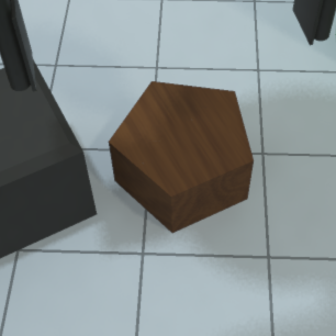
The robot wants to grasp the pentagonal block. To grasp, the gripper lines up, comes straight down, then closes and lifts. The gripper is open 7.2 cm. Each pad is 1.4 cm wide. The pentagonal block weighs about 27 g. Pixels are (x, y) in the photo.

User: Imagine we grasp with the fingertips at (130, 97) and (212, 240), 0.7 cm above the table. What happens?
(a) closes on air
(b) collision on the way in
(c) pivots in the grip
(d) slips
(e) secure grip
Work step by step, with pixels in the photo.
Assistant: Way in: clear.
The fingers overlap it by 1.9 cm from their tips.
Width at the pads: 4.8 cm
Once gripped, the pads press on it head-on.
Weight: about 27 g
Center of mass: (183, 152), 0.6 cm horizontally from the middle of where it's gripped
The pads can hold that.
Answer: e
